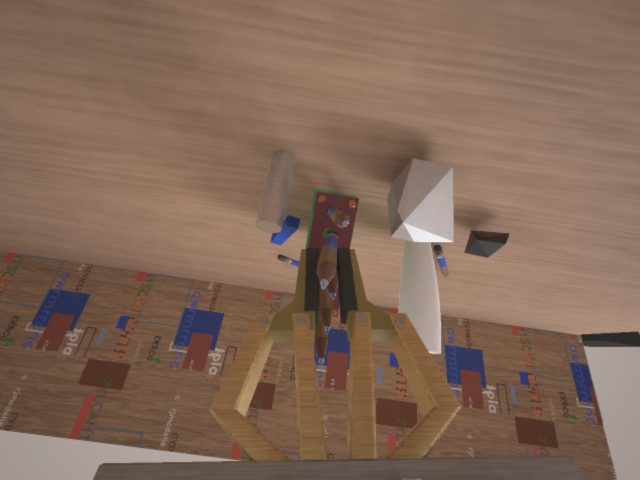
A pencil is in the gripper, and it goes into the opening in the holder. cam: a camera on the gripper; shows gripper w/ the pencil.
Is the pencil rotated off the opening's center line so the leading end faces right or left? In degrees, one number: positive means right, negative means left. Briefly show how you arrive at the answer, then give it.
Leading end at [332, 236]
50 mm back along its center line: [330, 247]
If it were straight, that would be at [336, 247]
The difference has a component of 6.5 px left
At about 1.53 px/mm, that's 6.5 / 1.53 = 4.2 mm
Its back end leans asin(4.2 / 50) = 5° that way, so its leading end points right
Final answer: +5
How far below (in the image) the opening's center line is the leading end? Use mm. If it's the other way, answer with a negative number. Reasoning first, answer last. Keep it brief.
Leading end at [332, 236], opening at [329, 235]
Gap along the axis ≈ 9.8 mm
Pushed straight in, it lands at [331, 234]
Its miss has a component of 0.8 px toward the top of the picture
Scale that way ≈ 1.12 px/mm
Offset = 0.8 / 1.12 = 0.7 mm
Final answer: -0.7
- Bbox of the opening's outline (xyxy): [323, 228, 336, 241]
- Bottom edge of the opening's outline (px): [329, 241]
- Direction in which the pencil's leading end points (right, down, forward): [0.07, -0.16, 0.99]
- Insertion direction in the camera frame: [-0.01, -0.16, 0.99]
